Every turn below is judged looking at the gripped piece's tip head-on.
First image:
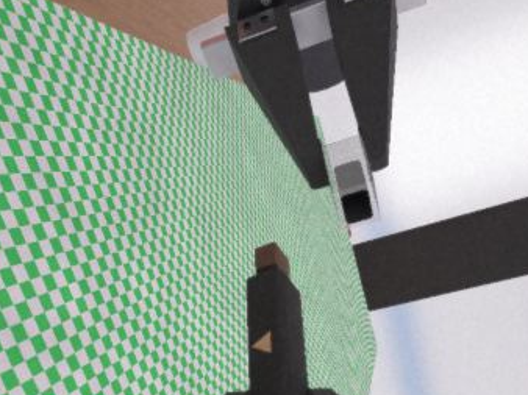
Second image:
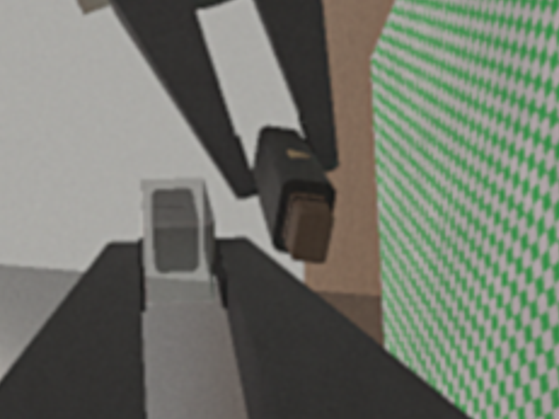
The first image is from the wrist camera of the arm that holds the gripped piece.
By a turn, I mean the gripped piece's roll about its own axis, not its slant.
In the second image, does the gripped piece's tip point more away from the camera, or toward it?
toward
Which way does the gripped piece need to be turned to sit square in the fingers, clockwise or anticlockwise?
anticlockwise
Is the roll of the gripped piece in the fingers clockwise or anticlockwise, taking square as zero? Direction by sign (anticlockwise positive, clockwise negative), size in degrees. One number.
-27
